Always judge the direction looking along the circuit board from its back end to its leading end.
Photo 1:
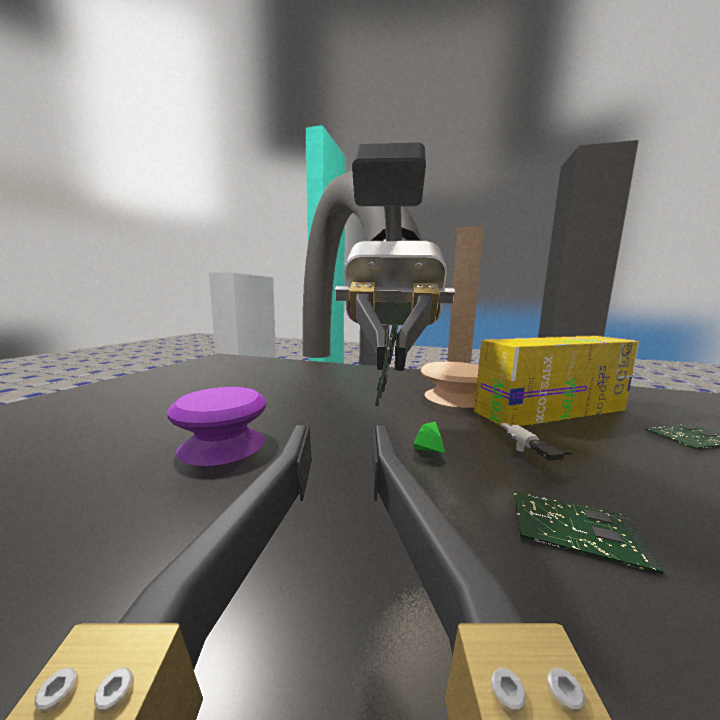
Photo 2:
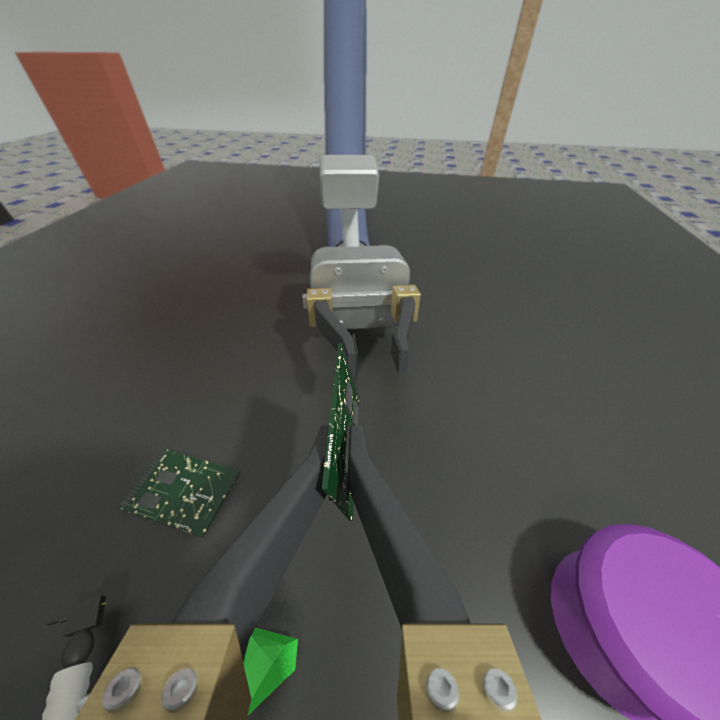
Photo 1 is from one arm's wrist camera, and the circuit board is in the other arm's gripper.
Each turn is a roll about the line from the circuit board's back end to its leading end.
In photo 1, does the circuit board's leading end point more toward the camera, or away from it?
toward
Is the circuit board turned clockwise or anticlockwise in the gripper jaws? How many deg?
anticlockwise, 10°
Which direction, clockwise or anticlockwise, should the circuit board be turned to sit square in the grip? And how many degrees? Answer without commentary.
clockwise, 10°
